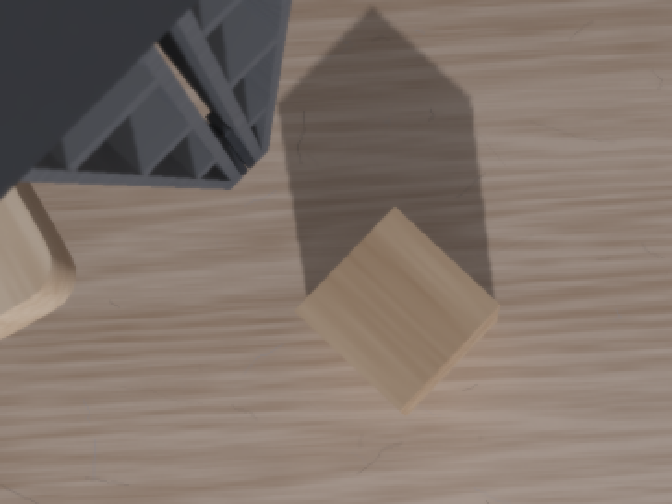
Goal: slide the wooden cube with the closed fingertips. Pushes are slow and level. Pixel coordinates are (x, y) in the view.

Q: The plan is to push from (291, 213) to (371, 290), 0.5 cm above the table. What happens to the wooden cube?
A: It slides along with almost no turn.
